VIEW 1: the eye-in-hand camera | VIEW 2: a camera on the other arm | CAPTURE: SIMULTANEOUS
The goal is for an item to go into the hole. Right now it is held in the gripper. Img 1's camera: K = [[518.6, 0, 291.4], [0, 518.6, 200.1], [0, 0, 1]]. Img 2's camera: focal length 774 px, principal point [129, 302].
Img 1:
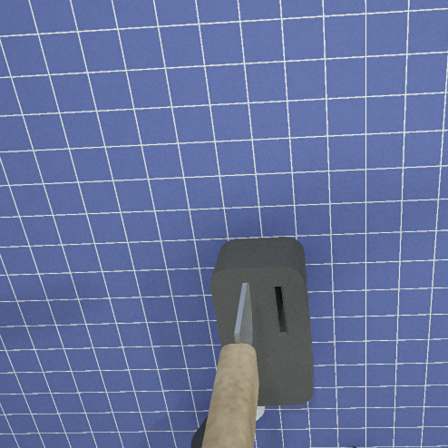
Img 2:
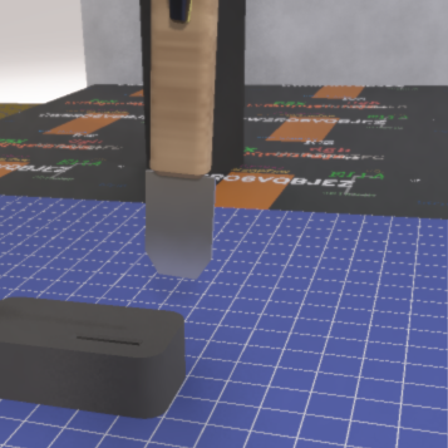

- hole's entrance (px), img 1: [280, 311]
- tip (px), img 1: [249, 298]
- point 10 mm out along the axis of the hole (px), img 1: [279, 327]
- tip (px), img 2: [177, 276]
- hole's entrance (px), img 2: [106, 338]
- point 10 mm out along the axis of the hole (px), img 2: [104, 312]
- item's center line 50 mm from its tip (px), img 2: [181, 129]
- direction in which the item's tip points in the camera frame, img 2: [0.01, 0.89, 0.45]
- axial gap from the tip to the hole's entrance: 22.6 mm
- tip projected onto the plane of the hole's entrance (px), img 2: [179, 336]
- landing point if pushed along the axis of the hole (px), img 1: [255, 263]

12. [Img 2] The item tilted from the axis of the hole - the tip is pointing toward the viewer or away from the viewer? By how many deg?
away, 3.3°

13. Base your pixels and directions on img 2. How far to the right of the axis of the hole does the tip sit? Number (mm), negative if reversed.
25.6

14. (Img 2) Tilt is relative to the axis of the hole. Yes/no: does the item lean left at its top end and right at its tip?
no

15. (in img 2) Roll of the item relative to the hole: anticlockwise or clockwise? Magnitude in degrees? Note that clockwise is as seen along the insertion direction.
clockwise, 1.5°

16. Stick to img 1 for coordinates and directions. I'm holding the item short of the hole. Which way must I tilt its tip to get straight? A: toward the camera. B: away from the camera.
A

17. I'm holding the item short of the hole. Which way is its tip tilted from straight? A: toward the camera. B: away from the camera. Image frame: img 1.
B
